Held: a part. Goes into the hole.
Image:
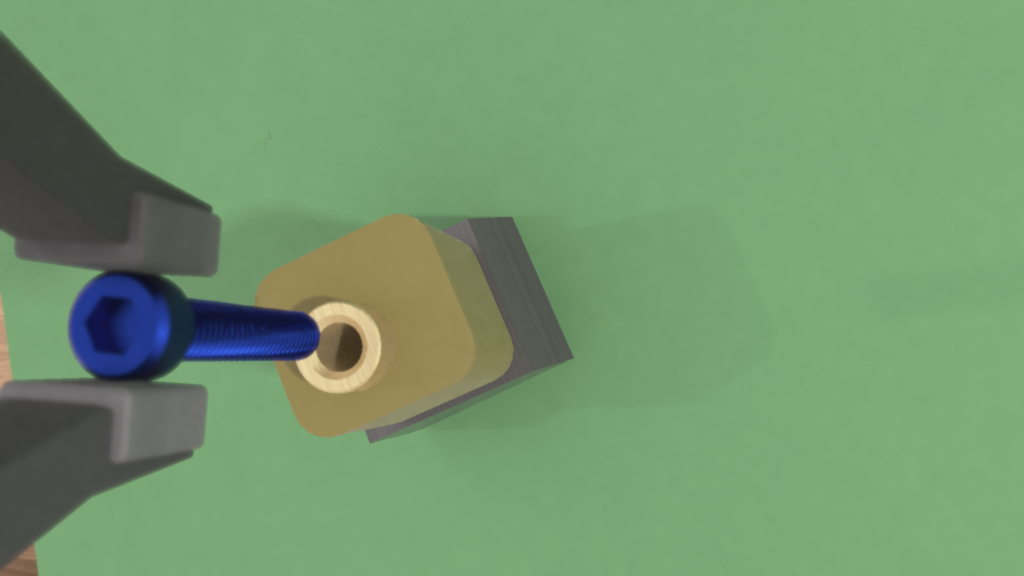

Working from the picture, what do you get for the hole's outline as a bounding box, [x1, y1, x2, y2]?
[312, 321, 360, 372]
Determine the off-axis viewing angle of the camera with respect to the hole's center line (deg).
22.1
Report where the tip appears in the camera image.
(298, 336)
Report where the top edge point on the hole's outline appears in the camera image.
(337, 321)
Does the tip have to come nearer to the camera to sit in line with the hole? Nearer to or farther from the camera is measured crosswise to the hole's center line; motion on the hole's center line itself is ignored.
no
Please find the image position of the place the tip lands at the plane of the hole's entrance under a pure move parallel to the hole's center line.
(354, 339)
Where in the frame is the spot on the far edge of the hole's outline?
(312, 345)
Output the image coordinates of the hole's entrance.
(336, 347)
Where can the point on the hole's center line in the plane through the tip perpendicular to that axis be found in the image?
(277, 344)
